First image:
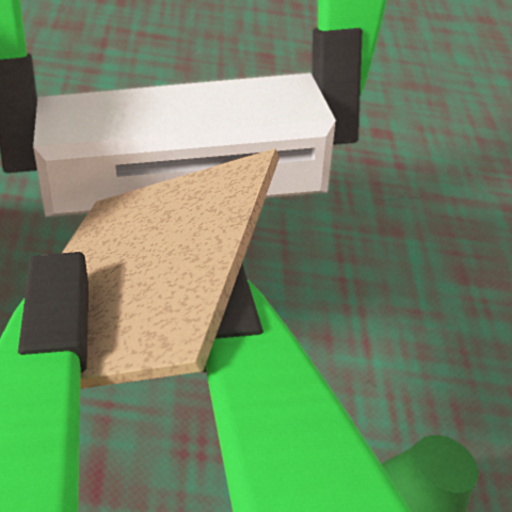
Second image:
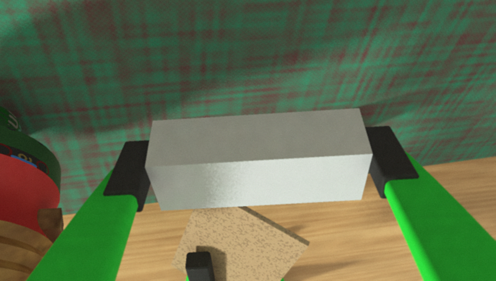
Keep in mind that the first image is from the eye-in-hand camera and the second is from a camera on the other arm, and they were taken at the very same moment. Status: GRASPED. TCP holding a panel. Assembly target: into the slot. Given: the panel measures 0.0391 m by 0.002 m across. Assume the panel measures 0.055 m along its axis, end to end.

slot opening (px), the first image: (215, 162)
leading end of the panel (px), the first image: (182, 180)
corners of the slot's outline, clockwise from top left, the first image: (115, 164), (315, 147), (314, 159), (116, 177)
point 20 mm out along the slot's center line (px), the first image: (230, 221)
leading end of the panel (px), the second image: (256, 214)
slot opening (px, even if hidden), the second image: (278, 191)
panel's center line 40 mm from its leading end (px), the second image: (222, 270)
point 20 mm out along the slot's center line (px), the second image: (278, 225)
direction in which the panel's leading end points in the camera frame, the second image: [0.31, -0.67, -0.68]
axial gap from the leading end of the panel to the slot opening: 8.7 mm
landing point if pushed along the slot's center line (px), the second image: (254, 198)
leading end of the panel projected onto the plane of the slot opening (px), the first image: (177, 156)
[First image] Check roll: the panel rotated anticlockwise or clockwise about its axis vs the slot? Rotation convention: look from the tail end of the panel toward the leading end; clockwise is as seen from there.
anticlockwise
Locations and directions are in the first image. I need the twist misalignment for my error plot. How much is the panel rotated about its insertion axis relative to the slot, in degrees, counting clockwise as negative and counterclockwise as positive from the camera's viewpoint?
25°
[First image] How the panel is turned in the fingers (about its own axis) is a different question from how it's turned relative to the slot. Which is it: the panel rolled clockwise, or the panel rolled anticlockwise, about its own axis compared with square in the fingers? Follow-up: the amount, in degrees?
anticlockwise, 24°
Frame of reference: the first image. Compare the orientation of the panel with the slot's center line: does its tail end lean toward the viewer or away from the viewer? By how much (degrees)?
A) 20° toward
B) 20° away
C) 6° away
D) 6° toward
D
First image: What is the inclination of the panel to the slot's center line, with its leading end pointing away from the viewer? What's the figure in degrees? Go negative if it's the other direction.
+6
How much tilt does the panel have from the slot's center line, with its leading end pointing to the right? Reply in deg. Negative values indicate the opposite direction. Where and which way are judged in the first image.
+21
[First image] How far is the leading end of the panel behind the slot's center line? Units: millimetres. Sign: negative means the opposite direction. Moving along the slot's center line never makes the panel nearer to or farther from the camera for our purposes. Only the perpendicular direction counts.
-3.4
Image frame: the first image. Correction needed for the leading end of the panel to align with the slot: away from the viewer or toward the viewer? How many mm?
away, 3.4 mm
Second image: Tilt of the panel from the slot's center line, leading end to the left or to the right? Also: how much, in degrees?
right, 21°
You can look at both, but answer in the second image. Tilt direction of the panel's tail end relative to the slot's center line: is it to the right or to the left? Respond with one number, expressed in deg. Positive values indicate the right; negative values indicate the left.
-21
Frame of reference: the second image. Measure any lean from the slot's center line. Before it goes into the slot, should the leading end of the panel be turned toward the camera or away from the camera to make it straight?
toward
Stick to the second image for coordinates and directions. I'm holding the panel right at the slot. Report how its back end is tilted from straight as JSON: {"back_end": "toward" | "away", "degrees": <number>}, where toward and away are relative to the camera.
{"back_end": "toward", "degrees": 3}
